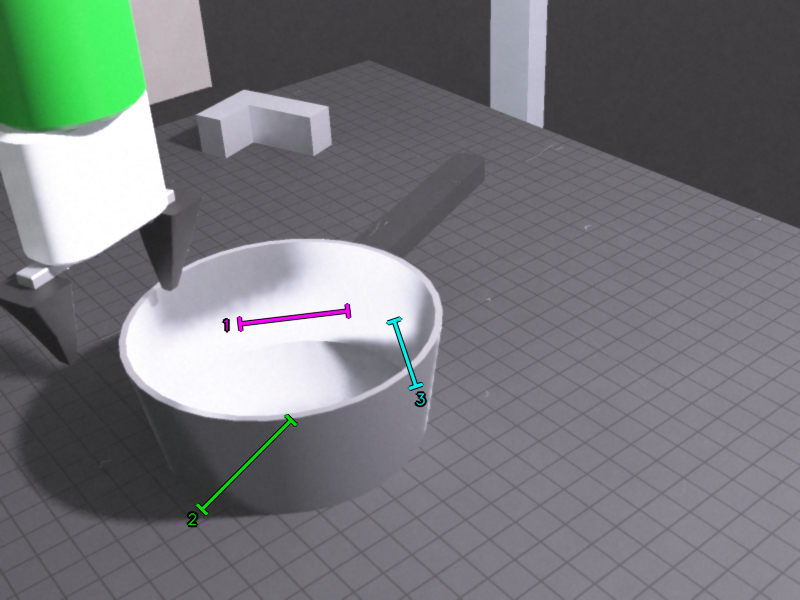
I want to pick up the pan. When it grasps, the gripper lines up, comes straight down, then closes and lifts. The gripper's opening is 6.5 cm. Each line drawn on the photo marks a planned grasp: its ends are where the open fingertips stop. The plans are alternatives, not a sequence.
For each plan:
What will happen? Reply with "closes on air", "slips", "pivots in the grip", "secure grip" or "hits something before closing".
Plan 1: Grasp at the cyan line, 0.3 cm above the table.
hits something before closing
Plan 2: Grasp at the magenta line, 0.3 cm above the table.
hits something before closing
